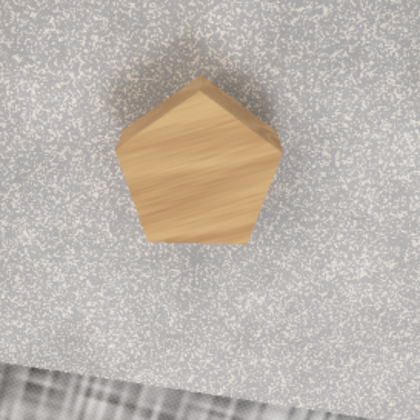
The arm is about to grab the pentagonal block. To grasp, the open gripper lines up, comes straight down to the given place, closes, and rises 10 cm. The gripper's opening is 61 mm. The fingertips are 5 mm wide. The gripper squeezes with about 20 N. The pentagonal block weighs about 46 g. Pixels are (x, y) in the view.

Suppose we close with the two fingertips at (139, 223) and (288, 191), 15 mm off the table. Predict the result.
It's held firmly, and lifts cleanly.
